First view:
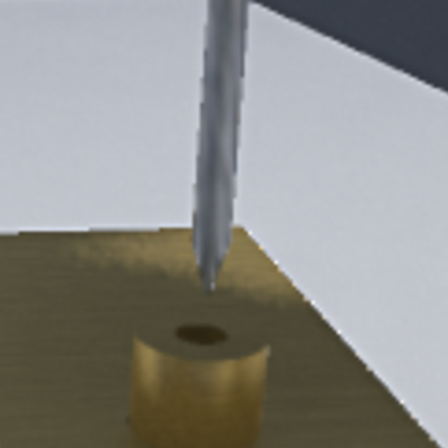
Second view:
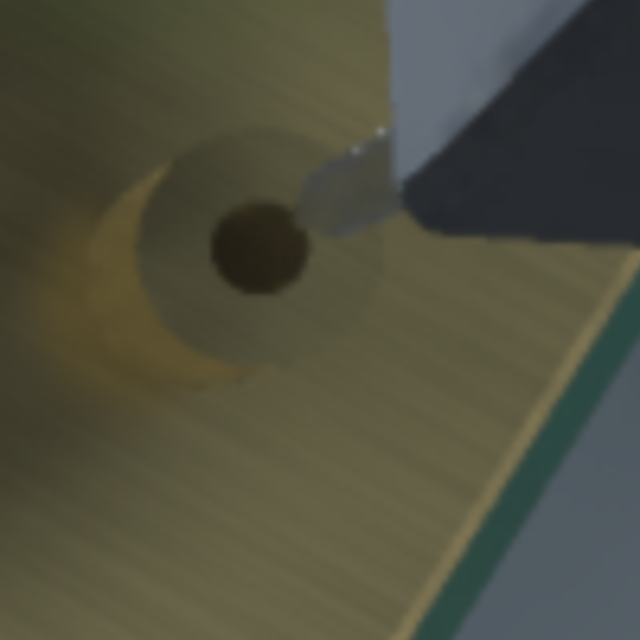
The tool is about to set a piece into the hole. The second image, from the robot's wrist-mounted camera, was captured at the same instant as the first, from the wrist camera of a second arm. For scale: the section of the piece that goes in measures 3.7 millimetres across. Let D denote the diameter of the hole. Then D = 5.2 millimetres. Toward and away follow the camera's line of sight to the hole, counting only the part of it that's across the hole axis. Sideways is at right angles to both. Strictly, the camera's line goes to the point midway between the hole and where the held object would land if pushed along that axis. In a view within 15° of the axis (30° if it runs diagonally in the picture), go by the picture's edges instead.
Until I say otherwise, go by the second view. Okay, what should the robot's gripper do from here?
It's lined up and straight, so guide it straight in.
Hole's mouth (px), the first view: [201, 334]
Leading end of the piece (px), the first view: [207, 295]
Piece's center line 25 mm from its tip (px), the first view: [225, 44]
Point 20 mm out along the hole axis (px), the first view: [215, 139]
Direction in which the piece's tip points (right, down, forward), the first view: [-0.03, 0.95, 0.30]
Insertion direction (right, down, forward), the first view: [-0.03, 0.95, 0.30]
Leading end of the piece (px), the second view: [295, 220]
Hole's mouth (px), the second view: [260, 247]
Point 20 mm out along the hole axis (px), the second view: [424, 167]
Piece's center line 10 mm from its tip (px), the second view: [377, 180]
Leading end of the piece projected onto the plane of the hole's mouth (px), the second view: [264, 236]
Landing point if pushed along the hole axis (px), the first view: [204, 336]
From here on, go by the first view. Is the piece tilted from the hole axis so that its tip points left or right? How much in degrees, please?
0°
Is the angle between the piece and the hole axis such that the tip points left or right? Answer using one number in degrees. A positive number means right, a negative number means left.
0
